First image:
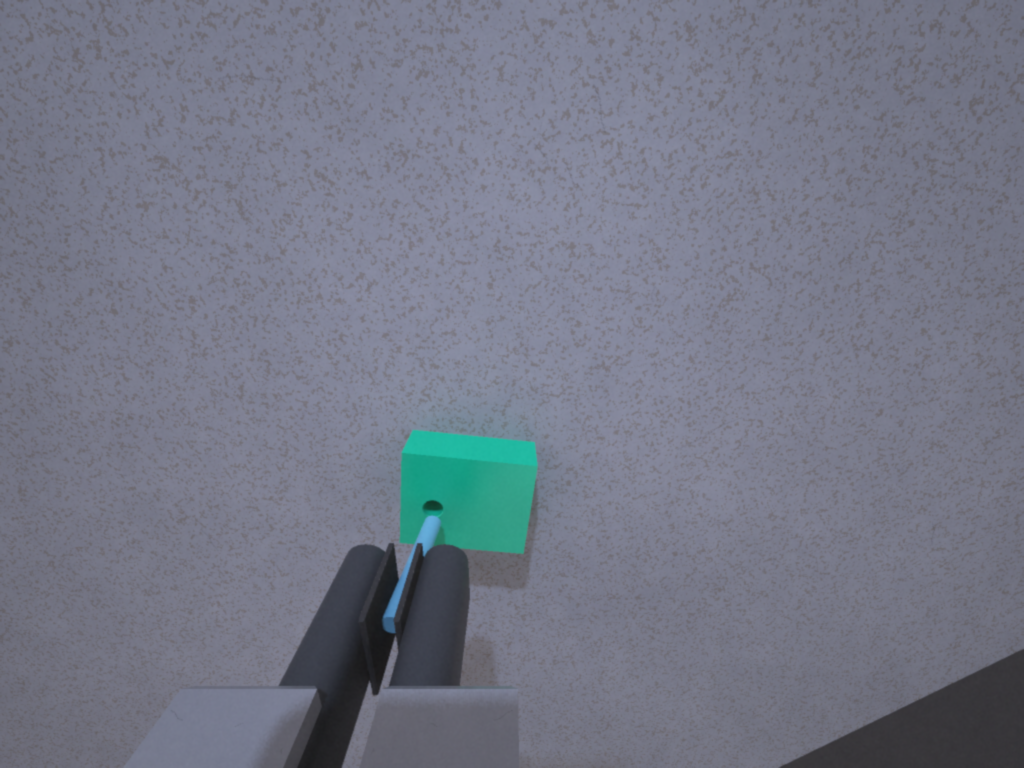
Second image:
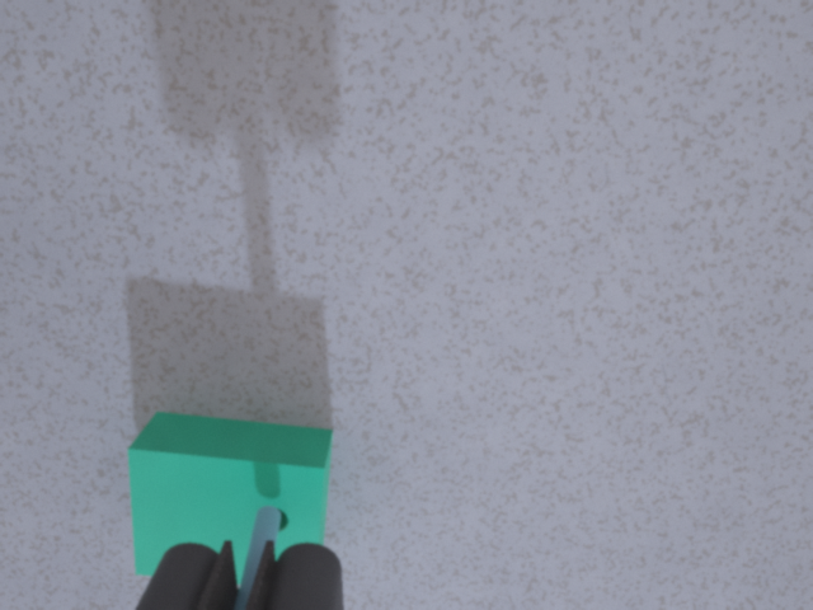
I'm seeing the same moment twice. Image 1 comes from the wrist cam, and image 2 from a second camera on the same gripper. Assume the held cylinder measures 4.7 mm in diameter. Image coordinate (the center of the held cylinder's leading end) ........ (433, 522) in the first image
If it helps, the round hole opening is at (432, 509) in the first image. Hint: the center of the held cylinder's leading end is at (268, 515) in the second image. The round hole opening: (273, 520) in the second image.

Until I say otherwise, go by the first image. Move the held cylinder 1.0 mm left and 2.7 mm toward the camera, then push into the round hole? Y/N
No. Swing the held cylinder's back end 5.1 degrees right, pivoting on its tip. Then make that move, and push it straight in.
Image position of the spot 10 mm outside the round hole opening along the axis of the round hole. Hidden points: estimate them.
(425, 534)
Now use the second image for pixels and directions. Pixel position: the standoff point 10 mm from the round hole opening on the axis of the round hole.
(260, 559)
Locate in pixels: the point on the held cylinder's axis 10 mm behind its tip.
(260, 555)
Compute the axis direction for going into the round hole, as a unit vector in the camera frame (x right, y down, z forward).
[0.01, -0.35, 0.94]
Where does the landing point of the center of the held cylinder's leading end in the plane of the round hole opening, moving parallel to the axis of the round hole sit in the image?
(270, 508)
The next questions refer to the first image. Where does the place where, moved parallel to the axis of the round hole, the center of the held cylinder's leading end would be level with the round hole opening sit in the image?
(434, 517)
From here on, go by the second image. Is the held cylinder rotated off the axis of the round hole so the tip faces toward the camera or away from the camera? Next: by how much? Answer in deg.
Away, 2.0 degrees
